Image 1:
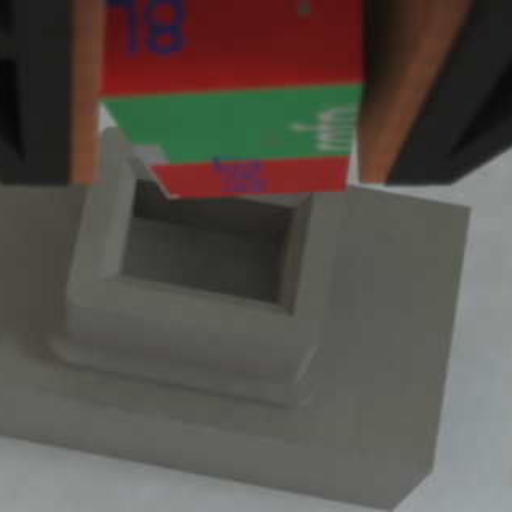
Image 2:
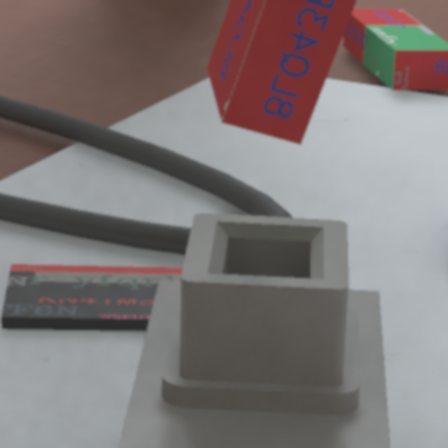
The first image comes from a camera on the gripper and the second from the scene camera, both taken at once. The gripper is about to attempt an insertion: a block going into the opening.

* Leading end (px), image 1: [255, 139]
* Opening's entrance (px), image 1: [207, 235]
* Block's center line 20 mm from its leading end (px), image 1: [245, 93]
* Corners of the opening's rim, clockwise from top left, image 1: [137, 172], [297, 201], [280, 299], [117, 268]
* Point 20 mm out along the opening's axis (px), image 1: [229, 144]
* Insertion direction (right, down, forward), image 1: [0.00, 0.24, 0.97]
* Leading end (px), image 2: [252, 106]
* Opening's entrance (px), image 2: [268, 249]
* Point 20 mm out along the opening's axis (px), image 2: [274, 84]
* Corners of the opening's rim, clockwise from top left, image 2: [228, 225], [312, 230], [310, 274], [221, 269]
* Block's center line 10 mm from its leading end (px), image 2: [281, 28]
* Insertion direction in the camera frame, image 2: [-0.07, 0.91, 0.41]
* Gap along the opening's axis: 16.7 mm
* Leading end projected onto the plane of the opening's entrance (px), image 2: [247, 242]
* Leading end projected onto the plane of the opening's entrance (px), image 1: [234, 215]
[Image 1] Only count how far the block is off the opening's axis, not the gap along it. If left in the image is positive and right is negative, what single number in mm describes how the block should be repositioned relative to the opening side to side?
+2.1 mm
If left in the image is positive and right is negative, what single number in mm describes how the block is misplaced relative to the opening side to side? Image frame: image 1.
-2.1 mm
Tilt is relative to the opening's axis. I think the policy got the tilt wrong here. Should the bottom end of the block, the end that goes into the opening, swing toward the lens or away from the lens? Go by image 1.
toward
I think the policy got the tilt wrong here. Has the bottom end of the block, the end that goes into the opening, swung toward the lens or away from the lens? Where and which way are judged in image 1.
away
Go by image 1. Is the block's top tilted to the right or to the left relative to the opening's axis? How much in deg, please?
5° left
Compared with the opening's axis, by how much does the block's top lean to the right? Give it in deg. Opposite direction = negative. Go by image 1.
-5
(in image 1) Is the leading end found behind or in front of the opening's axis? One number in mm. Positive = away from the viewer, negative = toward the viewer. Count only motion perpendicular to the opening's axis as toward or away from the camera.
2.6
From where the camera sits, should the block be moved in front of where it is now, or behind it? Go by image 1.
in front
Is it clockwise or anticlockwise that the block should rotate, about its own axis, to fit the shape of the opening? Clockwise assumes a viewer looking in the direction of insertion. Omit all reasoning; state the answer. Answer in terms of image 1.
Clockwise
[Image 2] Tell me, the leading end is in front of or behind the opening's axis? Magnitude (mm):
2.3 mm behind
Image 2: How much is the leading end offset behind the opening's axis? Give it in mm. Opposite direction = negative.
2.3
